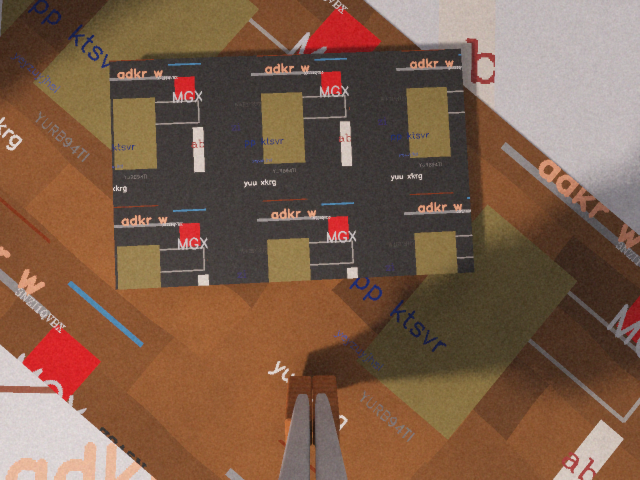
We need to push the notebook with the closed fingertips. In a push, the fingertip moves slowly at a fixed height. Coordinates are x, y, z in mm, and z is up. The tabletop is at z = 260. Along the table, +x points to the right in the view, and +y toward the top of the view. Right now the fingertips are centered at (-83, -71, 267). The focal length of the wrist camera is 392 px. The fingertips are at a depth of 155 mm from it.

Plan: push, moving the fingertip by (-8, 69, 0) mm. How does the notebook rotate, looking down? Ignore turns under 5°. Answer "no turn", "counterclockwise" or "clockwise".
no turn
